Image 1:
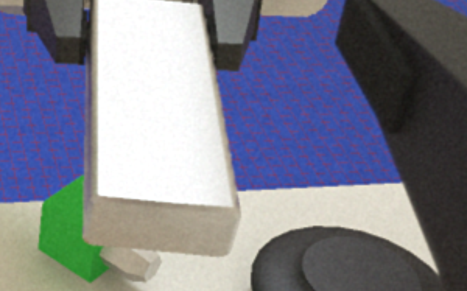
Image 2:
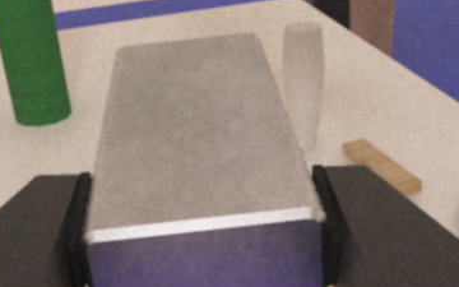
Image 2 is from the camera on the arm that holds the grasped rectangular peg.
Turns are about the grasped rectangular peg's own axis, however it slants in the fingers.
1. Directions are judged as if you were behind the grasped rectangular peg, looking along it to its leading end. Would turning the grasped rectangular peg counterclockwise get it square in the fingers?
No
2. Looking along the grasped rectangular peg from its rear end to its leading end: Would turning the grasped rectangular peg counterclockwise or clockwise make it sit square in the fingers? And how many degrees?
4 degrees clockwise
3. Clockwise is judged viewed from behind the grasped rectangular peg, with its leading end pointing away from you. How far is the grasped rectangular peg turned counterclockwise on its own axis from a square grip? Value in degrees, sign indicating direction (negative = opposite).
4
